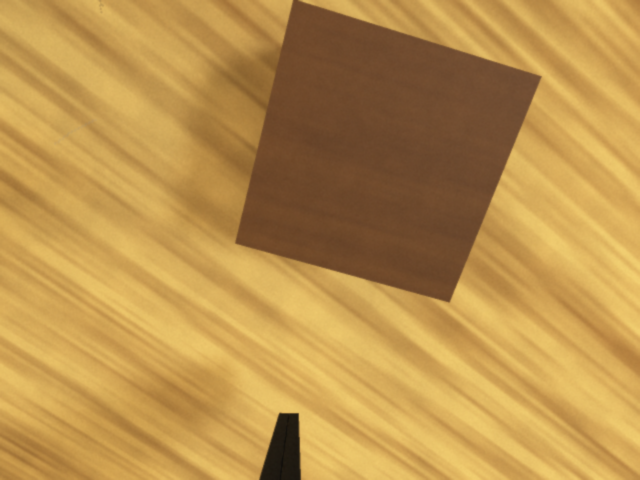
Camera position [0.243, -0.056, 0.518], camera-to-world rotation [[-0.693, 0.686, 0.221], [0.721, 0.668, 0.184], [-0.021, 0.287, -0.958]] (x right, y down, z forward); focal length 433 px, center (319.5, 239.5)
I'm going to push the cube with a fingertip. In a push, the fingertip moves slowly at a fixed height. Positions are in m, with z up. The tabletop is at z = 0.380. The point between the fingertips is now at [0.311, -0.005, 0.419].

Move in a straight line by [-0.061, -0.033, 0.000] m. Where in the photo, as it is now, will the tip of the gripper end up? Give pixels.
[363, 187]

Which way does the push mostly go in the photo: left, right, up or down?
up

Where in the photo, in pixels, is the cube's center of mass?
[368, 153]

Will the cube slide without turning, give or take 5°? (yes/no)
yes

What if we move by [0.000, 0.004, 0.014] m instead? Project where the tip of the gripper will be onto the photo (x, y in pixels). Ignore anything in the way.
[296, 478]

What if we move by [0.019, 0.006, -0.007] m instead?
[265, 461]

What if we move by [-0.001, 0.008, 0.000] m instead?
[311, 444]

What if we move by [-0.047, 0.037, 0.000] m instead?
[510, 405]
